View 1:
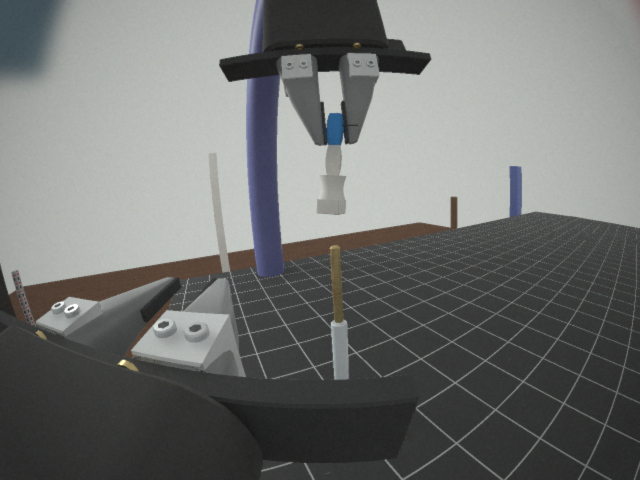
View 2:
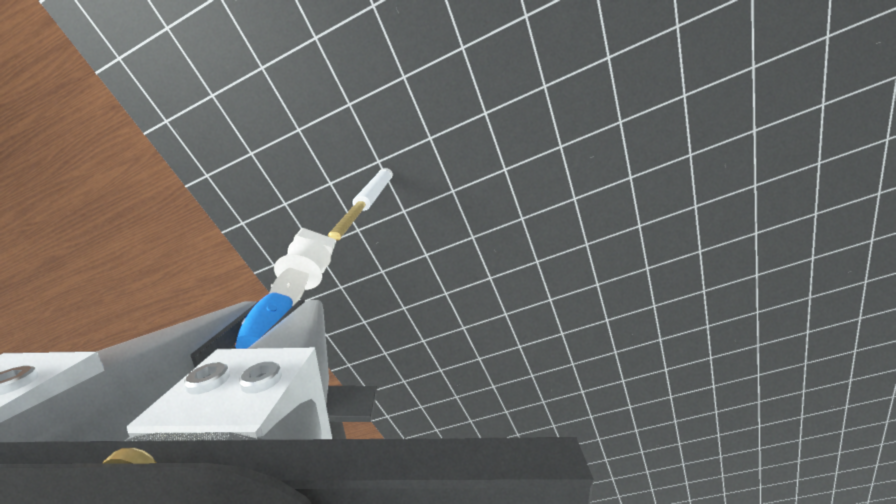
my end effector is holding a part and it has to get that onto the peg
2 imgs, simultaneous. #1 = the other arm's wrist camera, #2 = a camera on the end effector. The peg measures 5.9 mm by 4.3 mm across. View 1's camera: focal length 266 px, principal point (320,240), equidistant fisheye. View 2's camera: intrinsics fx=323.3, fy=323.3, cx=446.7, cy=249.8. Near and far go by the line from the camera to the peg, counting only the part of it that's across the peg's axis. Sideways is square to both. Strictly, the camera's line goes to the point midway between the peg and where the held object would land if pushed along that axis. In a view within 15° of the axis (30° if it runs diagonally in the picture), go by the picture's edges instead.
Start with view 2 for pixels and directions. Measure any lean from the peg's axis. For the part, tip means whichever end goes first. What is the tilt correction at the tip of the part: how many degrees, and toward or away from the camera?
4.8° toward the camera
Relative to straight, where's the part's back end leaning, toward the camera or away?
It's leaning toward the camera.
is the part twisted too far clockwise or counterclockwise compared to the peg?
clockwise
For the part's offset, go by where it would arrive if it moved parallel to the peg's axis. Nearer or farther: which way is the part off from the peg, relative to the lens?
Nearer
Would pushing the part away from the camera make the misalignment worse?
No
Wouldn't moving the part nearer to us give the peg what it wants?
No
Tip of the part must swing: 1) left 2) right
2
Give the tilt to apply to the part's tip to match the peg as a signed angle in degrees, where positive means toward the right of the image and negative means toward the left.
+4.6°
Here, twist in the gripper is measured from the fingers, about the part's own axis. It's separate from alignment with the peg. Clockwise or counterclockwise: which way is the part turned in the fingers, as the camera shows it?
clockwise
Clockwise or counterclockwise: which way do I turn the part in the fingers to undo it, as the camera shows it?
counterclockwise
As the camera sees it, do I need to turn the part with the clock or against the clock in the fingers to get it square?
against
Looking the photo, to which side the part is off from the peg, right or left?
Left
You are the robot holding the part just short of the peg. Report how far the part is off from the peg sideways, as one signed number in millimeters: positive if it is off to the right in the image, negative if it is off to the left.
-3.4 mm
